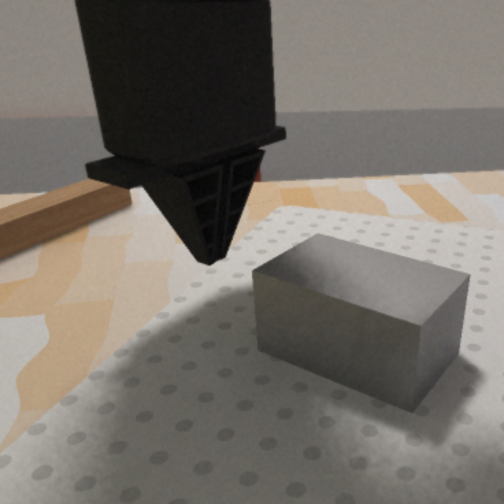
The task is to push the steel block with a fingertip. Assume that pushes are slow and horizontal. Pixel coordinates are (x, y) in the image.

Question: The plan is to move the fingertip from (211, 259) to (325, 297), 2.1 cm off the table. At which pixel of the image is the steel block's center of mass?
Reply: (360, 313)

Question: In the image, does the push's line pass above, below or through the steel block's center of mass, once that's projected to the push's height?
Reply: Through it

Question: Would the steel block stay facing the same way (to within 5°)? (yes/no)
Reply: yes
